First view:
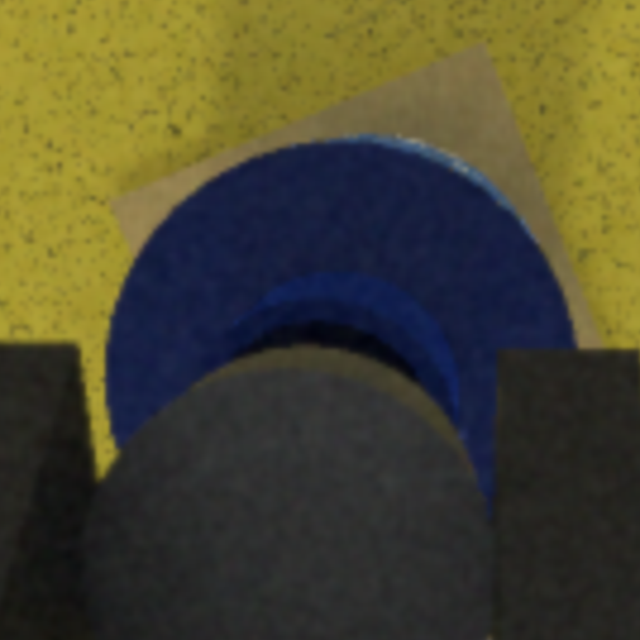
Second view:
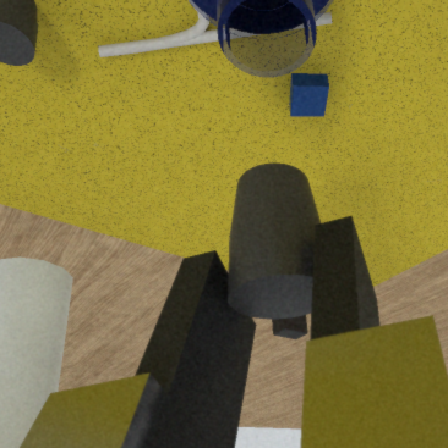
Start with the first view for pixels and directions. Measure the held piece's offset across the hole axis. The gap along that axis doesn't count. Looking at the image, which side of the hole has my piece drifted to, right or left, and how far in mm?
Right, 4 mm
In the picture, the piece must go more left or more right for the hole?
More left
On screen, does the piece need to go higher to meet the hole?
No
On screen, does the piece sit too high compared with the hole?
Yes
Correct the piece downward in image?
Yes
